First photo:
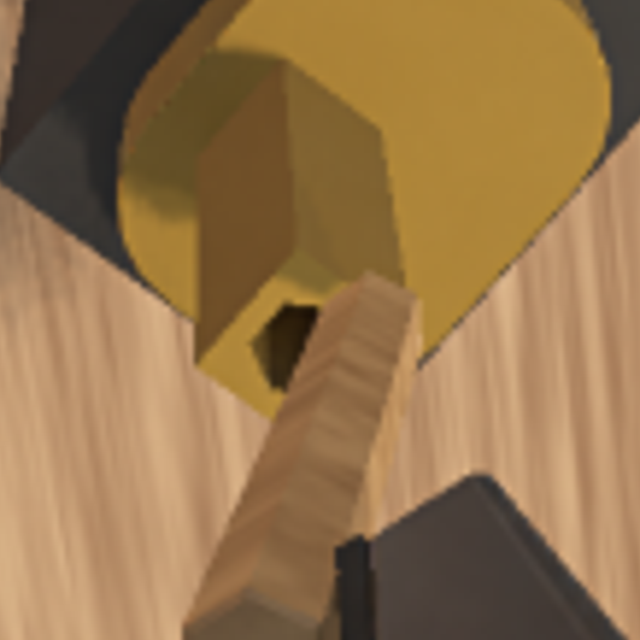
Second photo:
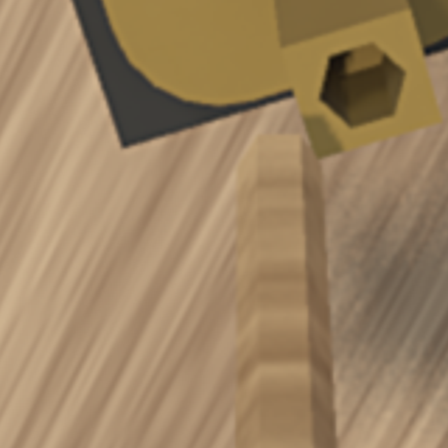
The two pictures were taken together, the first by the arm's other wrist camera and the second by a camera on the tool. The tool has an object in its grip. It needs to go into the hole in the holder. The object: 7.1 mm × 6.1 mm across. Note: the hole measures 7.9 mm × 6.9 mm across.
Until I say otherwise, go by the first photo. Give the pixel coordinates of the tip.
(374, 322)

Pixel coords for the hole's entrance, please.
(304, 350)

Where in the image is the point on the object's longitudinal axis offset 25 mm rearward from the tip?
(346, 403)

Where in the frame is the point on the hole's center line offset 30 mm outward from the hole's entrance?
(318, 542)

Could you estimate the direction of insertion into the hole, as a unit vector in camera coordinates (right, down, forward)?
[-0.01, -0.36, 0.93]

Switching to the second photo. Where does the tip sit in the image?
(279, 164)

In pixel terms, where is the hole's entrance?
(362, 85)

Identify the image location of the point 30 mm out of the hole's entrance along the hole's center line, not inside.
(387, 191)

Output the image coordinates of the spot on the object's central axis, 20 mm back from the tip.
(282, 299)

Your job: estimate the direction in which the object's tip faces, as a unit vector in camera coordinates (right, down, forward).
[0.01, -0.57, 0.82]

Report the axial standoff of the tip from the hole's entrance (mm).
12 mm

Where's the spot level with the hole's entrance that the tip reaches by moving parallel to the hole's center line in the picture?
(275, 124)

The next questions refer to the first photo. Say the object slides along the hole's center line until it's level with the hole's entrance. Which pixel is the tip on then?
(366, 257)

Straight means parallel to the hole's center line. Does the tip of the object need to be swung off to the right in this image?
No.

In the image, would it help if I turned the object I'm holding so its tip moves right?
No

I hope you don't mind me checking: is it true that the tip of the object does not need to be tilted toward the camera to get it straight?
No

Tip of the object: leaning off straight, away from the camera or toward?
Away

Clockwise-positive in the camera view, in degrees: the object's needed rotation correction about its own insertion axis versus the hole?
-16°

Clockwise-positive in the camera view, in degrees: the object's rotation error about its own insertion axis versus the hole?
16°

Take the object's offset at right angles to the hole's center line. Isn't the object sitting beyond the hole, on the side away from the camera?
No

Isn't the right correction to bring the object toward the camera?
No

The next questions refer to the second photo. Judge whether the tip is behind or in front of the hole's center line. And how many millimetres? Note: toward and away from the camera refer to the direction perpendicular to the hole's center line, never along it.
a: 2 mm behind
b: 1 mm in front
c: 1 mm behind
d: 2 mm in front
a

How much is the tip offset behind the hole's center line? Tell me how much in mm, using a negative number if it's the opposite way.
2
